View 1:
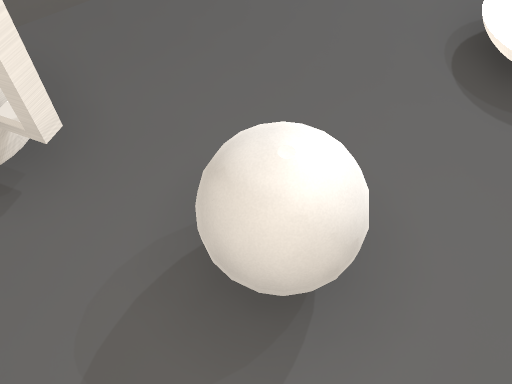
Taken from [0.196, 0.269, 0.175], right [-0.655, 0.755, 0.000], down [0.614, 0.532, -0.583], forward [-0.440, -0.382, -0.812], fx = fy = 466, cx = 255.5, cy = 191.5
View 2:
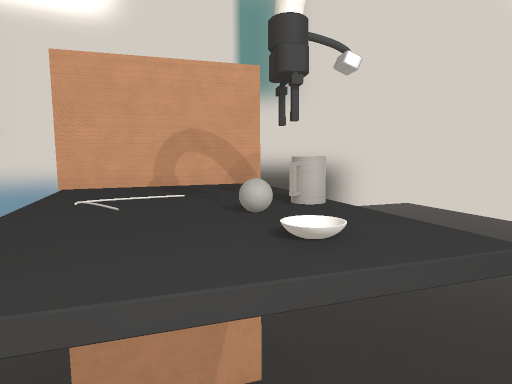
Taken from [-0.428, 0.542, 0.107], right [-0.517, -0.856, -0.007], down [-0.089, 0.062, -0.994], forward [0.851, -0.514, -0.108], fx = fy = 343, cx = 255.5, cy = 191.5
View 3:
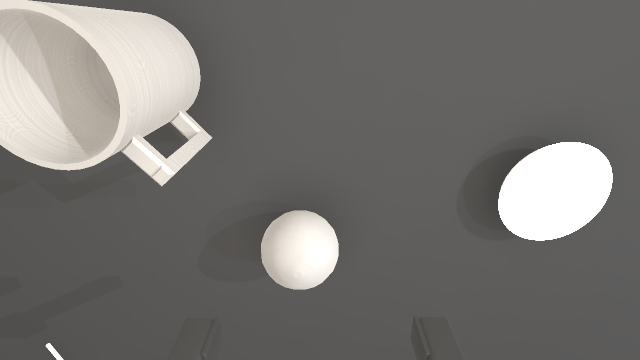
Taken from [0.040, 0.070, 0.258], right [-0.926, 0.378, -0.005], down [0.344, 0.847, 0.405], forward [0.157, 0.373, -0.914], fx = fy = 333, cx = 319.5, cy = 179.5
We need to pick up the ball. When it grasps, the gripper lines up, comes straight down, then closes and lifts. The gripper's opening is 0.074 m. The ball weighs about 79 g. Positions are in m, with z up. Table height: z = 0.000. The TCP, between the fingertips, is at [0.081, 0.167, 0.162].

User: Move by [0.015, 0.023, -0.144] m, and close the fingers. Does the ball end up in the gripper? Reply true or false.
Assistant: false
